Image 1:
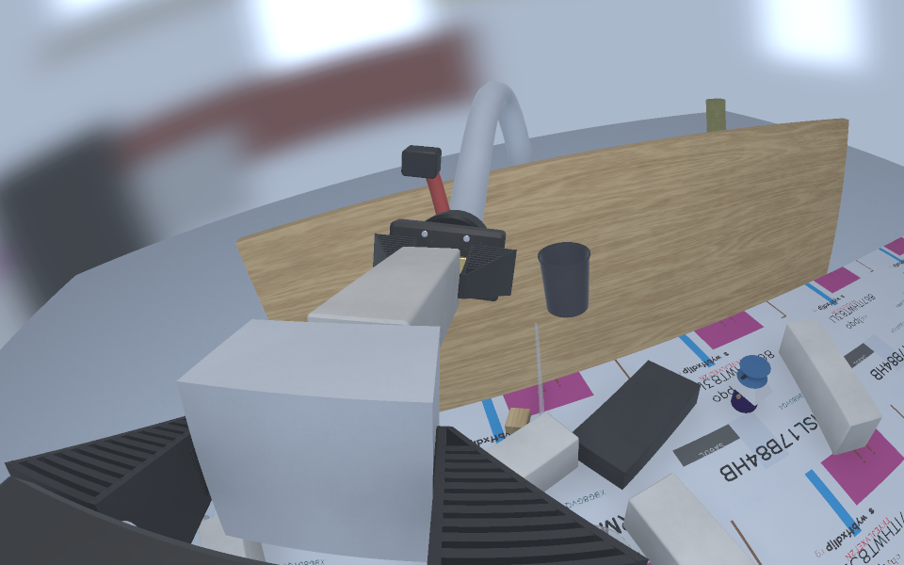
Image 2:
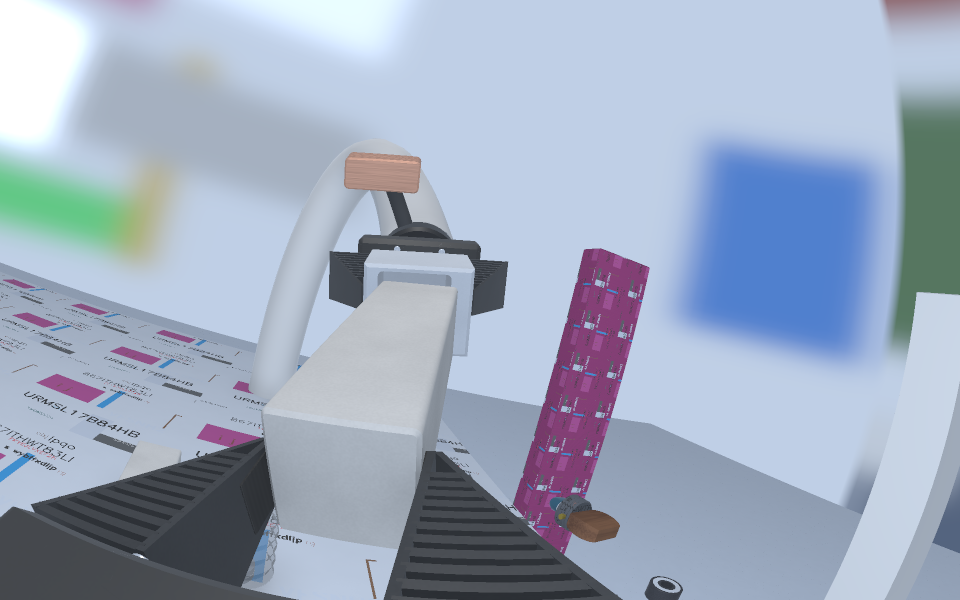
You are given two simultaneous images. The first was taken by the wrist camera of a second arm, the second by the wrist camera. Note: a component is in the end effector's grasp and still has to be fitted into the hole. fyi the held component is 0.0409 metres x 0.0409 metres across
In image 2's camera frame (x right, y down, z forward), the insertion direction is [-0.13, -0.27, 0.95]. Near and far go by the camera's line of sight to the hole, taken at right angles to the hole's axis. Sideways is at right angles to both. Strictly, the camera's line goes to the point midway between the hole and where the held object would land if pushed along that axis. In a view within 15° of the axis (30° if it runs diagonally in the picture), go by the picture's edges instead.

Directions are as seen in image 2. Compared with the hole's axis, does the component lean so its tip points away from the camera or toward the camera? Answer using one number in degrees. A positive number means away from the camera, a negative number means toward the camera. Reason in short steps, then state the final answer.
Tip at [417, 320]
50 mm back along its center line: [401, 354]
If it were straight, that would be at [417, 356]
The difference has a component of 0.9 px toward the camera
At about 2.12 px/mm, that's 0.9 / 2.12 = 0.4 mm
Its rear end leans asin(0.4 / 50) = 0° that way
Final answer: 0
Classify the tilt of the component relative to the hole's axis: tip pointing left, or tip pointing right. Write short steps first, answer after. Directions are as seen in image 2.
Tip at [417, 320]
50 mm back along its center line: [401, 354]
If it were straight, that would be at [417, 356]
The difference has a component of 15.8 px left
At about 2.29 px/mm, that's 15.8 / 2.29 = 6.9 mm
Its rear end leans asin(6.9 / 50) = 8° that way, so its tip points right
Final answer: Right
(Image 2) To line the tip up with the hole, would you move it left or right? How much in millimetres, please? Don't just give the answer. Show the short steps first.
Tip at [417, 320], hole at [413, 308]
Gap along the axis ≈ 18.4 mm
Pushed straight in, it lands at [417, 310]
Its miss has a component of 4.6 px right
Scale that way ≈ 1.73 px/mm
Offset = 4.6 / 1.73 = 2.7 mm
Final answer: Left, 2.7 mm
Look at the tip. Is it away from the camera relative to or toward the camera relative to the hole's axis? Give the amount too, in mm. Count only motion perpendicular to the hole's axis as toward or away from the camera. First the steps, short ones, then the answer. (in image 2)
Image 2: tip at [417, 320], hole at [413, 308]
Image 1: tip at [357, 368], hole at [354, 389]
Let g be the gap along the axis, d the offset away from image 2's camera, and s the offset to the right in image 2
s ≈ 2.7 mm
In image 2 it looks 6.2 mm out along the axis: 0.29 g + 0.96 d - 0.02 s = 6.2
In image 1 it looks 8.1 mm out along the axis: 0.53 g - 0.78 d - 0.34 s = 8.1
Solving: g = 18.4 mm, d = 1.0 mm
Final answer: Away, 1.0 mm
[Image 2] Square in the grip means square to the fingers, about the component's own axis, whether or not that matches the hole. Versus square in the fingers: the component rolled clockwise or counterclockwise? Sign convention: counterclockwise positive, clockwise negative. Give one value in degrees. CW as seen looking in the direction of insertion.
-4
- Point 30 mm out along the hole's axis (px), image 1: [369, 354]
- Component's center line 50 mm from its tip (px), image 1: [392, 323]
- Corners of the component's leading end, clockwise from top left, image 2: [383, 282], [455, 288], [450, 357], [381, 349]
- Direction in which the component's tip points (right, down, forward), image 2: [0.01, -0.25, 0.97]
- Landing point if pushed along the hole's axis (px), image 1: [346, 391]
